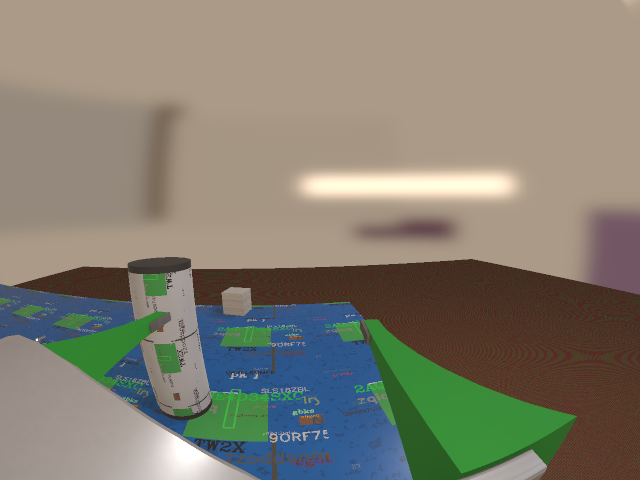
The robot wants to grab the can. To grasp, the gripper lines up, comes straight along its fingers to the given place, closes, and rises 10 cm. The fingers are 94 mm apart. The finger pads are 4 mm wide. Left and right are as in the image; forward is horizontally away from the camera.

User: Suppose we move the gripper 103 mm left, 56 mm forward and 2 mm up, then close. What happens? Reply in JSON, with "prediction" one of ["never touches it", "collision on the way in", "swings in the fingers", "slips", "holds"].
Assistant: {"prediction": "holds"}

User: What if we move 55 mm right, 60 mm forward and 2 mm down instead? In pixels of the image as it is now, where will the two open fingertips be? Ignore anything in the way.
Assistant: (288, 293) and (421, 290)

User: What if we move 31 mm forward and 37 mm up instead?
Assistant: (192, 239) and (352, 238)

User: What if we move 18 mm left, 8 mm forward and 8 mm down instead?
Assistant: (154, 321) and (319, 333)

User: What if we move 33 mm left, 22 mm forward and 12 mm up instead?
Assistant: (144, 281) and (291, 287)
